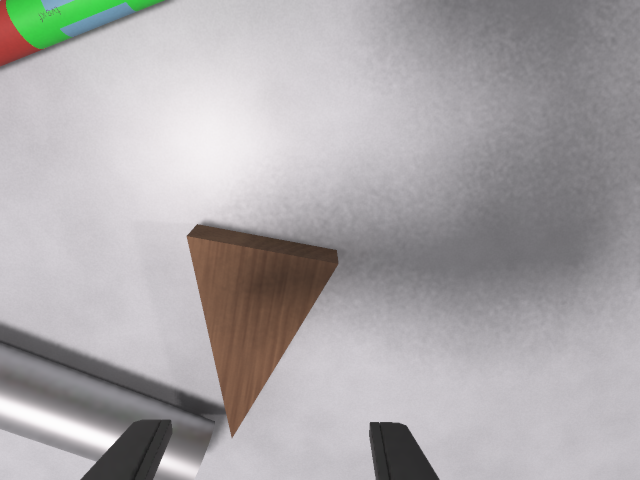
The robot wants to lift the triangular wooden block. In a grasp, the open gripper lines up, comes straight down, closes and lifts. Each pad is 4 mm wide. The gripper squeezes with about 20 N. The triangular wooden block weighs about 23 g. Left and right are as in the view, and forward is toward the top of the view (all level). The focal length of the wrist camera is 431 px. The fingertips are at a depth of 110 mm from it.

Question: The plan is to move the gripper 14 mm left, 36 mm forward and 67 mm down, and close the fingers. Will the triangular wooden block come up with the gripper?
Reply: No

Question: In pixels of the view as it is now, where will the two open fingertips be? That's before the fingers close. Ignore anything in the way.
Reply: (181, 216) and (315, 218)

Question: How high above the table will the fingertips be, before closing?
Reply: 9 mm

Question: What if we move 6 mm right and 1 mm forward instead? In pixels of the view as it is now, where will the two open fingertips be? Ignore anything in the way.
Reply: (196, 422) and (393, 424)

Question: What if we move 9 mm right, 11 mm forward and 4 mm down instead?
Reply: (209, 378) and (404, 381)
